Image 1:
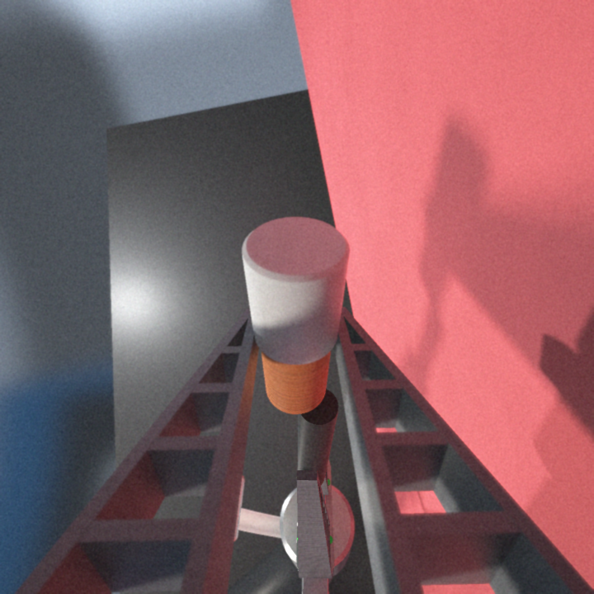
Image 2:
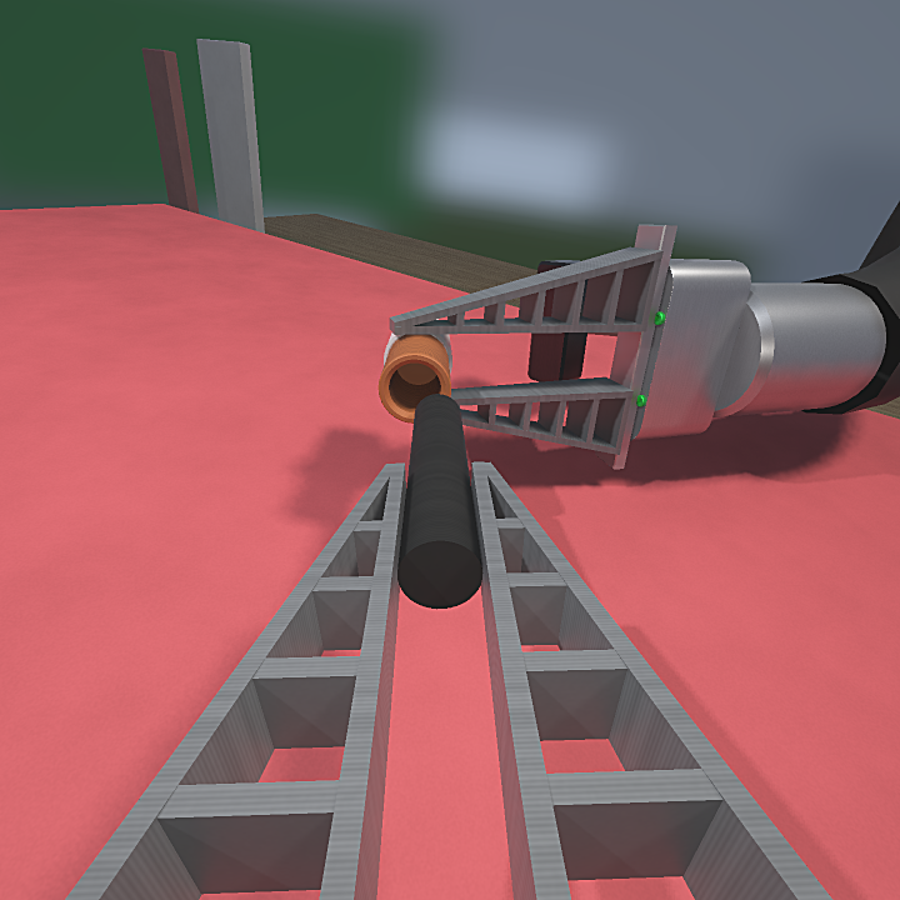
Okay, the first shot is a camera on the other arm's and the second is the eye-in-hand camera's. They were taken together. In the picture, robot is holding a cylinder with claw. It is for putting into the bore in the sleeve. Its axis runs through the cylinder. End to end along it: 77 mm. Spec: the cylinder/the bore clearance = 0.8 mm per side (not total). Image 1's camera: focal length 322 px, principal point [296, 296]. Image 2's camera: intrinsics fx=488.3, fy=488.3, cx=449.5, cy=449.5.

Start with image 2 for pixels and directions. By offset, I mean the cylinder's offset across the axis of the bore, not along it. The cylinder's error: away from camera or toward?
Away from the camera.
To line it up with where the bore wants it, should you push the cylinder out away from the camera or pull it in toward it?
Pull in
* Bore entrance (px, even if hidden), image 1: [296, 385]
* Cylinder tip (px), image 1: [318, 405]
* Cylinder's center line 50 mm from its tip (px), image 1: [313, 455]
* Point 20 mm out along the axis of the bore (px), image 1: [296, 410]
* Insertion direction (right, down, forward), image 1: [0.00, -0.71, -0.70]
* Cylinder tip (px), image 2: [437, 416]
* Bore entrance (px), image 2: [414, 390]
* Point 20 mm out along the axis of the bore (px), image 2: [412, 412]
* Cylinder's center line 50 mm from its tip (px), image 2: [439, 496]
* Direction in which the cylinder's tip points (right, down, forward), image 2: [-0.03, -0.42, 0.91]
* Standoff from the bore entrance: 1.0 mm
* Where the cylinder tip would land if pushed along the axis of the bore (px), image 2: [437, 415]
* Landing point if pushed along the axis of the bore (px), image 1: [318, 403]
